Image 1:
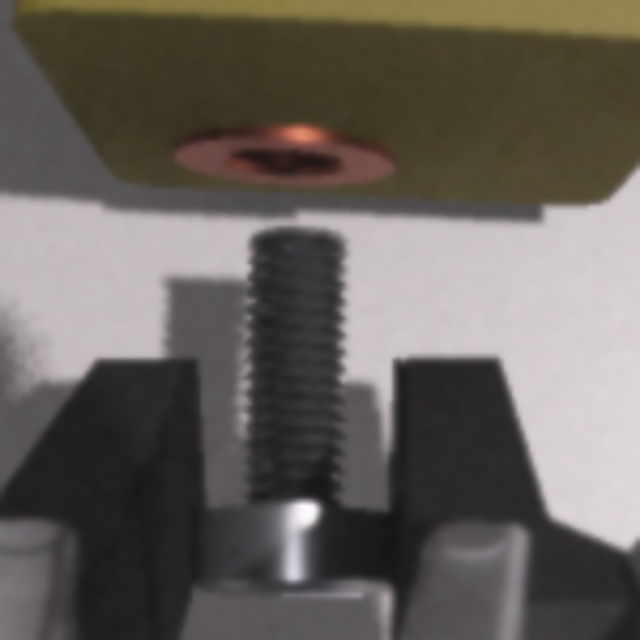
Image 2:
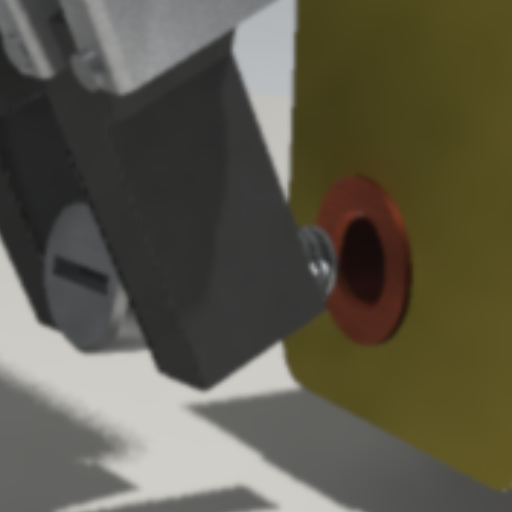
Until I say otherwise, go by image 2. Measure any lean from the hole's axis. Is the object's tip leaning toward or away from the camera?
It's leaning away from the camera.
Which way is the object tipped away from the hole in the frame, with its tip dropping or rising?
dropping
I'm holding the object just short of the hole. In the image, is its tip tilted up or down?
Down
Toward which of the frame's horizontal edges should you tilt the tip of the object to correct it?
Toward the top edge
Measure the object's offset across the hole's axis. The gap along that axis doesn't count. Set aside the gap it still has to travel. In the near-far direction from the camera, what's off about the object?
It's too near the camera.
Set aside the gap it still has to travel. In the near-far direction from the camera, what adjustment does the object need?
Move it farther from the camera.
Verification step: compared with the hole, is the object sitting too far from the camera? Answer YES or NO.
NO
